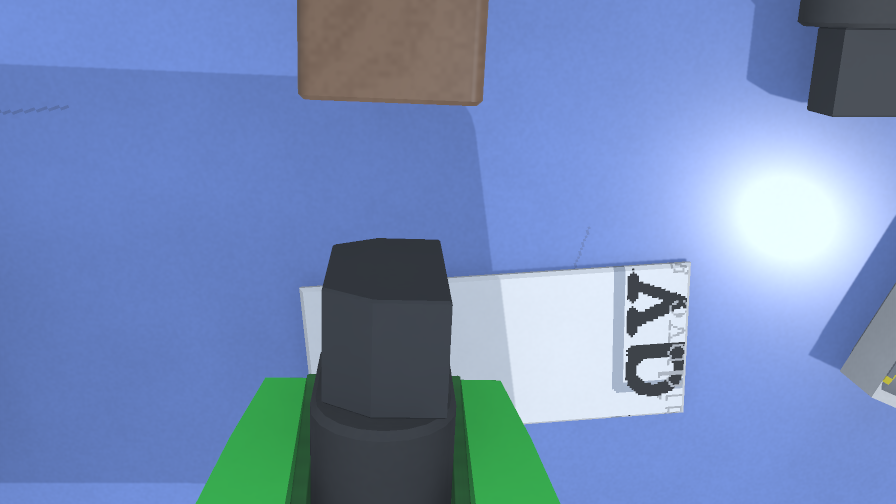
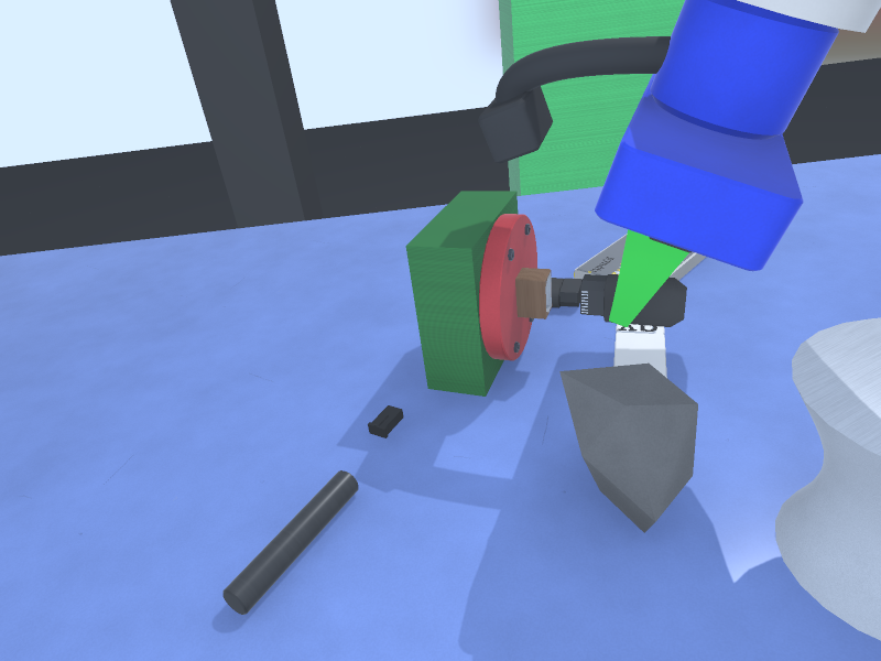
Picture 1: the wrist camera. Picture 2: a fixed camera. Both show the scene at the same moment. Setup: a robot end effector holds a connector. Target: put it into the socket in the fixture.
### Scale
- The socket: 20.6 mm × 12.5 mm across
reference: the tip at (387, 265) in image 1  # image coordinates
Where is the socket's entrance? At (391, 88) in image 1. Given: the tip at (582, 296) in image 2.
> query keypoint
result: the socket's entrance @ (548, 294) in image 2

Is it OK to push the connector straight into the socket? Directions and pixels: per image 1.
Yes. It's lined up and straight, so push it straight in.
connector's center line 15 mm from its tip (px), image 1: (383, 397)
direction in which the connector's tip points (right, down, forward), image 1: [0.05, -0.95, -0.30]
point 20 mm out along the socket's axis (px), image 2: (586, 296)
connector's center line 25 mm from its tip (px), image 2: (632, 299)
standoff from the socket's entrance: 17.7 mm
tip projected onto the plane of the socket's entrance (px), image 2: (548, 294)
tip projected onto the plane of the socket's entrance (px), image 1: (391, 88)

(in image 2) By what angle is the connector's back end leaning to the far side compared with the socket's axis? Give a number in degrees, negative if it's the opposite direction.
0

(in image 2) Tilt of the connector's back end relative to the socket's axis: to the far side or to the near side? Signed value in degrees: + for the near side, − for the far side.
0
